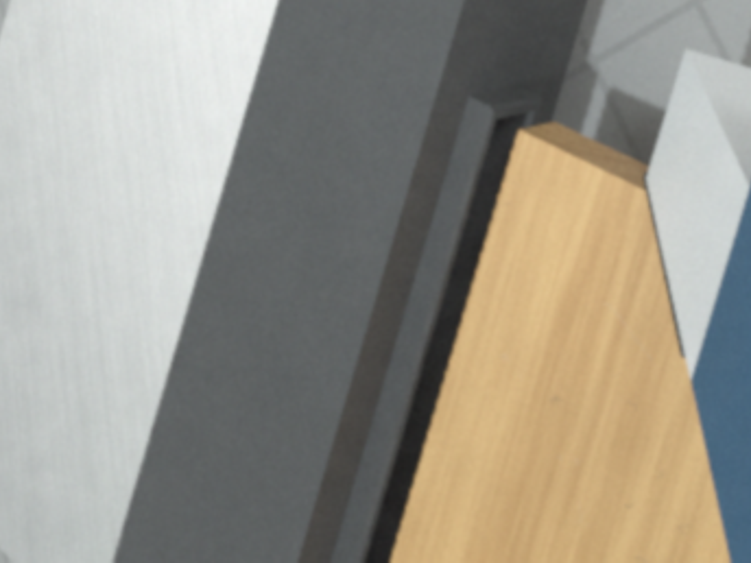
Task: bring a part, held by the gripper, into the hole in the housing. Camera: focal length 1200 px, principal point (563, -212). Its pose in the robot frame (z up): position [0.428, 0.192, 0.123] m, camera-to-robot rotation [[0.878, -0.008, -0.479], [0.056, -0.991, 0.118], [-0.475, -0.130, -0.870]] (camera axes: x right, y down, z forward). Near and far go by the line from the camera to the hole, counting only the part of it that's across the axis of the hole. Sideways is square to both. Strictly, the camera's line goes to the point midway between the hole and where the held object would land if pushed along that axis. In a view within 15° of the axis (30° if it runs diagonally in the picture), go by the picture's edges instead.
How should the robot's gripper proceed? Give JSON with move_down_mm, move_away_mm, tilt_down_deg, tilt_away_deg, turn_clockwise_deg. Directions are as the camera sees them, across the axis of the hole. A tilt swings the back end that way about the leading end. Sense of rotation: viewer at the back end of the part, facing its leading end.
{"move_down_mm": 0.2, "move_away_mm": 0.2, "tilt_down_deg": 0, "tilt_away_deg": 0, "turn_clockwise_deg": 0}
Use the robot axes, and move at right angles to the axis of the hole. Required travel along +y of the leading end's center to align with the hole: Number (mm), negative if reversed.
-0.3
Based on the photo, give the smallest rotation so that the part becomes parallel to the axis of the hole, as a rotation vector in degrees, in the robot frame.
[0, 0, 0]
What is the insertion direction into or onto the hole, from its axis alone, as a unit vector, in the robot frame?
[-0.96, 0.26, 0.00]
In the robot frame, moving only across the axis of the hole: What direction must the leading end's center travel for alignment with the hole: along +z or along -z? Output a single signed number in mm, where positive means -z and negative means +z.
0.1
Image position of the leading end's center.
(458, 386)
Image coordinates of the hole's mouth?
(438, 376)
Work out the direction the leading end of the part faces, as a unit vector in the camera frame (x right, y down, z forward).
[-0.83, -0.25, 0.50]
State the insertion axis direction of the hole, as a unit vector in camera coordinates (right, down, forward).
[-0.83, -0.25, 0.49]
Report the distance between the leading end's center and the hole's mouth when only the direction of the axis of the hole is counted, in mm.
2.4
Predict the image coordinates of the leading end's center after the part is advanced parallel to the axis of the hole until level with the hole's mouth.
(438, 373)
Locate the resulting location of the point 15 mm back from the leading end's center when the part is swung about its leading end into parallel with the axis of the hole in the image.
(589, 468)
